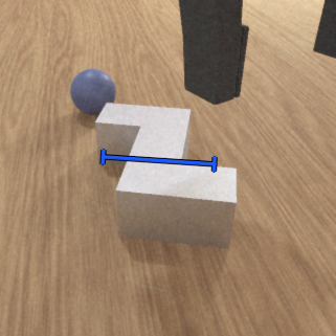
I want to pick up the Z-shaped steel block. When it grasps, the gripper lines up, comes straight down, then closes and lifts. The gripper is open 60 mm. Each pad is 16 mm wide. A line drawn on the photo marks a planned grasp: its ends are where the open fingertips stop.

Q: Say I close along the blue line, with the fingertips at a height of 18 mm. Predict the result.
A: It's held firmly, and lifts cleanly.
